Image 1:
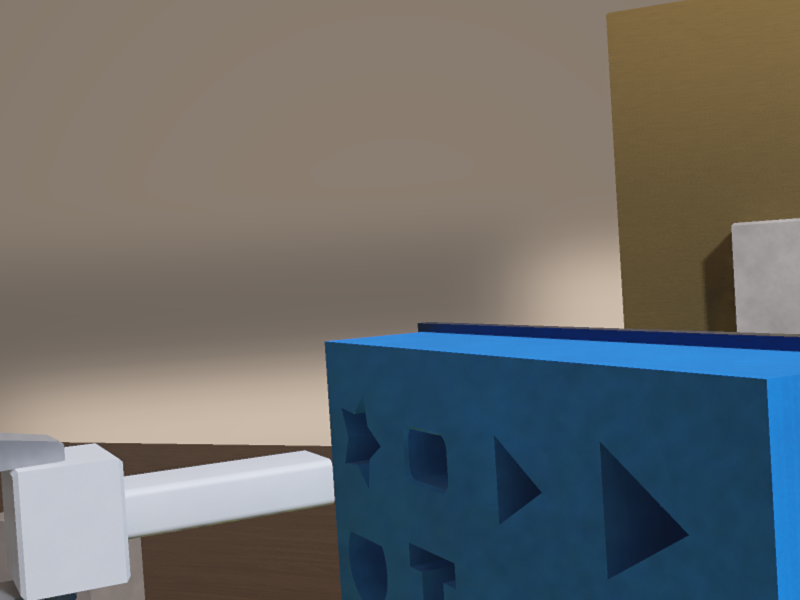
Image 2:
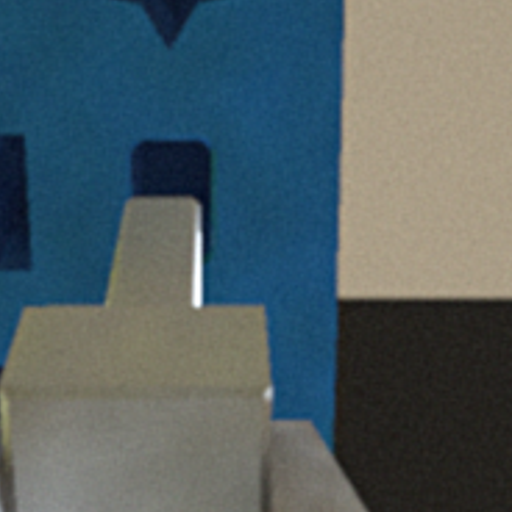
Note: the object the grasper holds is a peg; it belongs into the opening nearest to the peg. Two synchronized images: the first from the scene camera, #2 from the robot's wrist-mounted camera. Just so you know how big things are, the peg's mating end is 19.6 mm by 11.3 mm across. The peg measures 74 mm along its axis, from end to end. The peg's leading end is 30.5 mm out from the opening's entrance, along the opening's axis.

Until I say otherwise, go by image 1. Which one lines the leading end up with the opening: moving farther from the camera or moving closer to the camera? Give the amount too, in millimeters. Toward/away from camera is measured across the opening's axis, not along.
closer, 1.0 mm
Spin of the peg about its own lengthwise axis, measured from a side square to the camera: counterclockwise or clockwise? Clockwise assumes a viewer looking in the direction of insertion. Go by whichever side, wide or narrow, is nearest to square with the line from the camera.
clockwise
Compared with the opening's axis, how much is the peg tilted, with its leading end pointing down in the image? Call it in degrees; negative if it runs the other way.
0
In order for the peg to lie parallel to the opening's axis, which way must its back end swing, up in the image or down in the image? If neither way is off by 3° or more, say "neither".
neither
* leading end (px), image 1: [318, 476]
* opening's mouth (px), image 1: [424, 459]
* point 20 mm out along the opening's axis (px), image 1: [357, 470]
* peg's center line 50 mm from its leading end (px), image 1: [119, 507]
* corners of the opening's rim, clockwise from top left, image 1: [404, 428], [443, 437], [447, 492], [407, 478]
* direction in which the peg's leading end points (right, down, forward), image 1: [0.89, -0.07, 0.45]
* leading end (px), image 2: [163, 257]
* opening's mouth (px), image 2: [171, 201]
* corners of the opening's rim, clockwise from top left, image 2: [129, 141], [211, 140], [212, 260], [133, 261]
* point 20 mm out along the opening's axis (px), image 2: [167, 240]
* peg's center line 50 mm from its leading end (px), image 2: [148, 404]
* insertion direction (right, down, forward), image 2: [-0.01, -0.41, 0.91]
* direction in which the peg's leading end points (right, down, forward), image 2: [-0.01, -0.41, 0.91]
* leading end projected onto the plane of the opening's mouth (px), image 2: [170, 196]
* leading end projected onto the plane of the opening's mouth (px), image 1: [423, 459]
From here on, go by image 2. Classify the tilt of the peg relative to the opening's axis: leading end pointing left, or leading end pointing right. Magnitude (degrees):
0°
